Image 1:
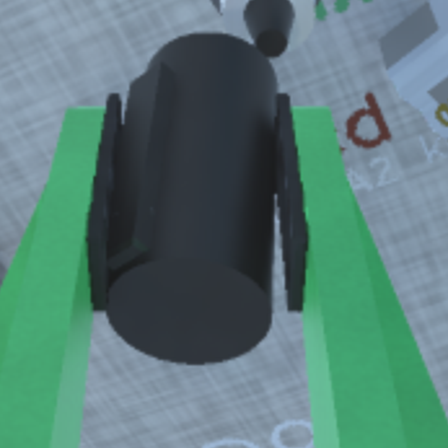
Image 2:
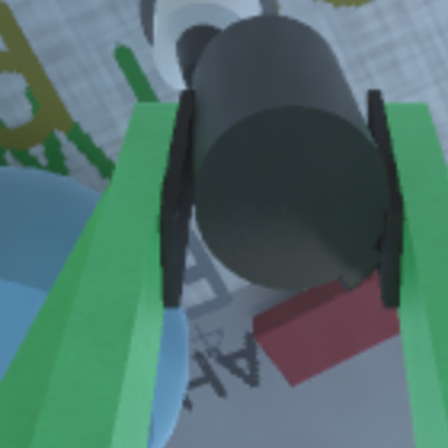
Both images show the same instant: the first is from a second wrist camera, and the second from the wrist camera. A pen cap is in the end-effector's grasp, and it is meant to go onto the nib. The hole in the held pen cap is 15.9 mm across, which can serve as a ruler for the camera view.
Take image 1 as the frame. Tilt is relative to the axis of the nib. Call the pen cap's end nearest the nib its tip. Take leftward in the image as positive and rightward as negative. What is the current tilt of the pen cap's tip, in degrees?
-3°
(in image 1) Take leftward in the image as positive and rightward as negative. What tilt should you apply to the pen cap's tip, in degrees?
3°
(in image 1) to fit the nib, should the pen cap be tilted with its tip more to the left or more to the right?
left
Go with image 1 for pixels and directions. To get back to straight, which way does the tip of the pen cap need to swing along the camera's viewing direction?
Away from the camera
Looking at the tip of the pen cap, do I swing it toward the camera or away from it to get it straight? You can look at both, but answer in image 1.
Away
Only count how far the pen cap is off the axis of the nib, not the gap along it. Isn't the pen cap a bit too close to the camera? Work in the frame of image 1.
No
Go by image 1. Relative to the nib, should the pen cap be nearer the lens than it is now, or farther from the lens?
Nearer
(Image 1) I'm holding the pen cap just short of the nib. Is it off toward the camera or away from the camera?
It's off away from the camera.
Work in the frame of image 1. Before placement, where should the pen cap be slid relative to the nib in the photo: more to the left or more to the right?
It should be slid more to the right.
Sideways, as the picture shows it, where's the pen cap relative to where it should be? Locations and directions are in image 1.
Too far left
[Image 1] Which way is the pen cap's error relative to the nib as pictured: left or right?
Left
